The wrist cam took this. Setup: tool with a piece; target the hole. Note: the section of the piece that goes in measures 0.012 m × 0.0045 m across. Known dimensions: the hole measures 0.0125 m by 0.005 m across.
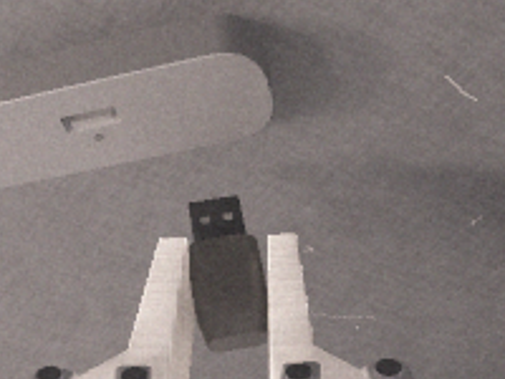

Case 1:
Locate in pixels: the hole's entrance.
(90, 120)

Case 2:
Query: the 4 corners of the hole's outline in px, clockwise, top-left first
(59, 118), (113, 106), (121, 122), (68, 134)

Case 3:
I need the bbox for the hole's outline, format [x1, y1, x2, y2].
[59, 106, 121, 134]

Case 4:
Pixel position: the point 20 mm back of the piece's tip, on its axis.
(226, 276)

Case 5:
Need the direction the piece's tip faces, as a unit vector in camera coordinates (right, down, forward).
[-0.16, -0.76, 0.63]

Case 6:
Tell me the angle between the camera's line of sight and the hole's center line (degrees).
43

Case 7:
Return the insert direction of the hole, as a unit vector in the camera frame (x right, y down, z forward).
[-0.06, -0.69, 0.73]

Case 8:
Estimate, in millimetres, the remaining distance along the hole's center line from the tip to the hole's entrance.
4.5 mm

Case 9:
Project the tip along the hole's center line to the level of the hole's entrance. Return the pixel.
(212, 189)

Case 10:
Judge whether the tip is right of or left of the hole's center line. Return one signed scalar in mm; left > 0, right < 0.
-28.2

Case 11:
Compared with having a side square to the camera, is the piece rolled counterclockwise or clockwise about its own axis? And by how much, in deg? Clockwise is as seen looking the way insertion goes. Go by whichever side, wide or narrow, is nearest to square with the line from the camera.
2° clockwise

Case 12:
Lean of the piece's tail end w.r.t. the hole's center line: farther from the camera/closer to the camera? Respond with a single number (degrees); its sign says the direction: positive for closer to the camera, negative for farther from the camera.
-6

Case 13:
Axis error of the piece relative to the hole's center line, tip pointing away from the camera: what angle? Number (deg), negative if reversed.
-6

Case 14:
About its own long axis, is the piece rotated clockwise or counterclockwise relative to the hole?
Clockwise

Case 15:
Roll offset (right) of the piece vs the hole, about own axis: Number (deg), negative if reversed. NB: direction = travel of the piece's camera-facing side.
9

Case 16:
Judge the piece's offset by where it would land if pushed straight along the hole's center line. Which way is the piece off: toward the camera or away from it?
Away from the camera, 22.1 mm.

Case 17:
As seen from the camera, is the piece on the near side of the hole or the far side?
far

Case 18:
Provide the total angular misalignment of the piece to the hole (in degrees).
9
